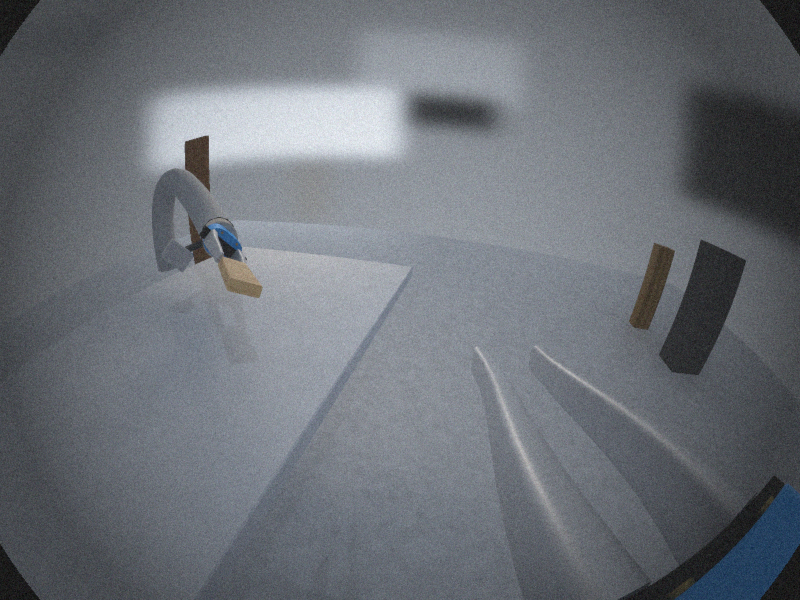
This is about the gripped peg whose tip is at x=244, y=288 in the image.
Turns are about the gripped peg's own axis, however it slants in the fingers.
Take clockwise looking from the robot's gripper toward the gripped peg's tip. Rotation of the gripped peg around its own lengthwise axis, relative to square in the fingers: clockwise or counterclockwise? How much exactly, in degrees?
clockwise, 19°
